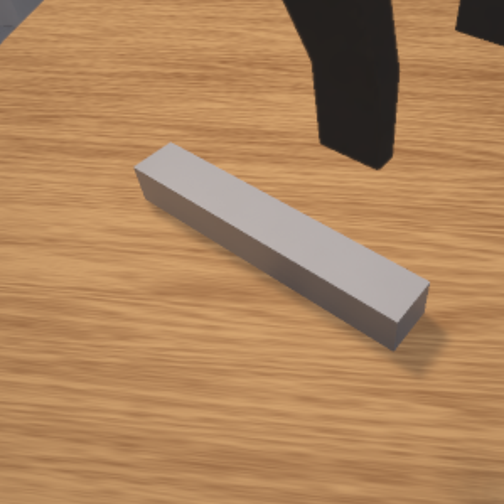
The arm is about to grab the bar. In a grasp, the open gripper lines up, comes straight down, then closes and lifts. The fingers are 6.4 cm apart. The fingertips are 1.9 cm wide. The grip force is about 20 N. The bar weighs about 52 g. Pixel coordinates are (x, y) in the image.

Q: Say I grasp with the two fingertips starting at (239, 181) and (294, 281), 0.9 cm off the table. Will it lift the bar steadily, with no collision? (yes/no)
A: no
